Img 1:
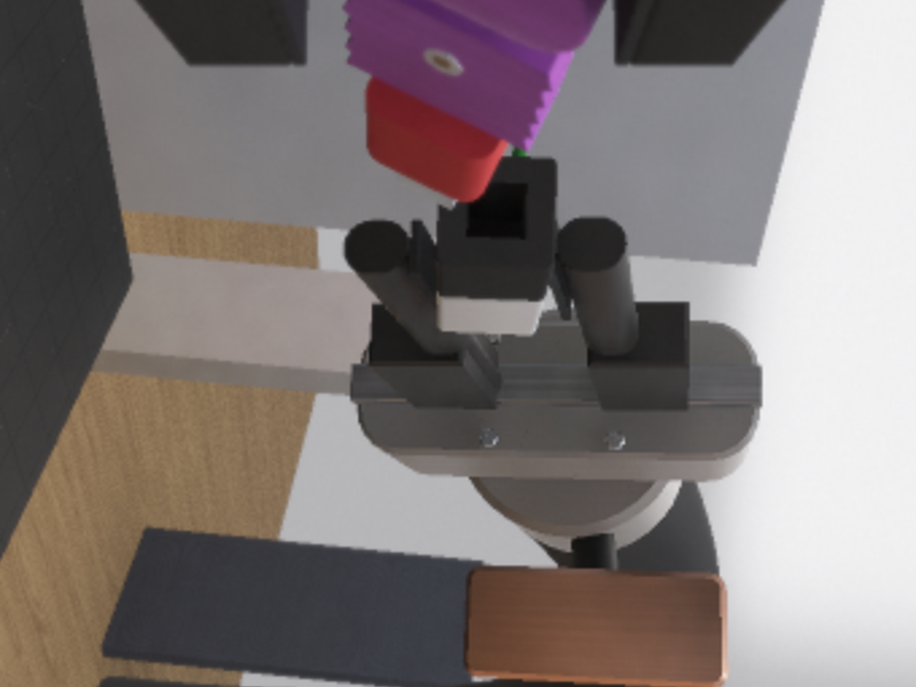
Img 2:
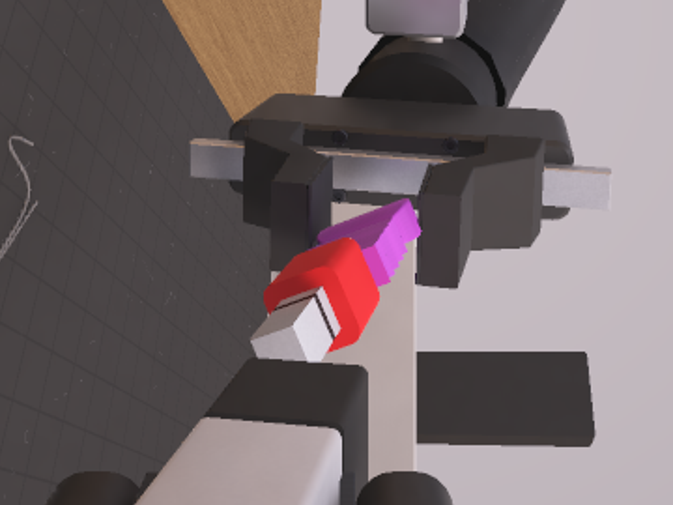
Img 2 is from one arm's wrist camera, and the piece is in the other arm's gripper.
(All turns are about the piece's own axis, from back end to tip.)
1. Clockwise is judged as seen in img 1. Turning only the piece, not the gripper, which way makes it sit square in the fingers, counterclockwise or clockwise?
Counterclockwise

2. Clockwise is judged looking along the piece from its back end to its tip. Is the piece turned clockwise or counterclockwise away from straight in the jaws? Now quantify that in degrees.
Clockwise, 26°

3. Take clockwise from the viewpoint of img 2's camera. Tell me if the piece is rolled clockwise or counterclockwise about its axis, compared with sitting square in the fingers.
Counterclockwise
